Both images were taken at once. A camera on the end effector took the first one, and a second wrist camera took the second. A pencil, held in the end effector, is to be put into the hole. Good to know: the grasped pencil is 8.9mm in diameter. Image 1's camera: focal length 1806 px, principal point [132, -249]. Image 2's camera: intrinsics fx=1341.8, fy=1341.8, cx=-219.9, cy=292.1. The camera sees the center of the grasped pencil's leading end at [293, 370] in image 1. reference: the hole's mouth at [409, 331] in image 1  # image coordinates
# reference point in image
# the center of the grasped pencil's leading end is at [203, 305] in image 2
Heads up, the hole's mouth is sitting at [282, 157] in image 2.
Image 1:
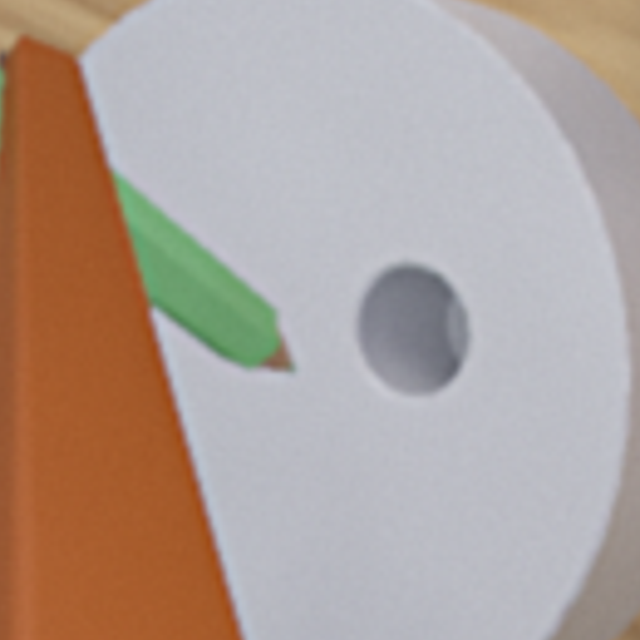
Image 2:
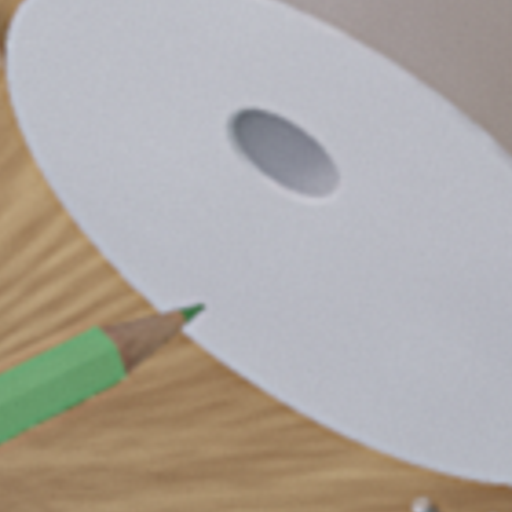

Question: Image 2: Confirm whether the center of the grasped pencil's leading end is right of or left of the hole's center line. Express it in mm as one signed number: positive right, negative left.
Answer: +5.2
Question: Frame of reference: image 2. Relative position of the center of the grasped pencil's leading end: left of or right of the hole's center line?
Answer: right
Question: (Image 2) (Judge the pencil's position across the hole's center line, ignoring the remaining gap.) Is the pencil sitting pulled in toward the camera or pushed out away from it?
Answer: Pushed out away from the camera, 3.4 mm.
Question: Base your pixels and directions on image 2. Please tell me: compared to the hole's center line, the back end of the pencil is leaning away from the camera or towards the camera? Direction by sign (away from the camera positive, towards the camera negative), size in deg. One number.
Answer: -4
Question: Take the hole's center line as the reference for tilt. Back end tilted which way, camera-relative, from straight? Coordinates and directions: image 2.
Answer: Toward the camera.
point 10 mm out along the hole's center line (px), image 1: [373, 333]
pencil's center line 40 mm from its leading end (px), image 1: [163, 264]
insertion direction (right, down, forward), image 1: [0.58, 0.22, 0.78]
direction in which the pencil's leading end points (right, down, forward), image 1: [0.42, 0.53, 0.74]
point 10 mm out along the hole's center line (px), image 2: [236, 208]
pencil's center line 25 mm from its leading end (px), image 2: [43, 387]
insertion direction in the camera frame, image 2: [0.68, -0.71, 0.19]
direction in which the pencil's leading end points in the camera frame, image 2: [0.89, -0.43, 0.16]
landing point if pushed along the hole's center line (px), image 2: [304, 190]
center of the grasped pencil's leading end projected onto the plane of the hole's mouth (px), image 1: [378, 362]
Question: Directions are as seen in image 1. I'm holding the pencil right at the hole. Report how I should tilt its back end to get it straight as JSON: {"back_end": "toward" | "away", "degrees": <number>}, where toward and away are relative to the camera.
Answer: {"back_end": "away", "degrees": 11}
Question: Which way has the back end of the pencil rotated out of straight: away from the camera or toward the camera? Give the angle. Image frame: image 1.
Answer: Toward the camera, 11°
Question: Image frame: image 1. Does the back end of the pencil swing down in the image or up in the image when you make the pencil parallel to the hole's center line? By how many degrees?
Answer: down, 17°
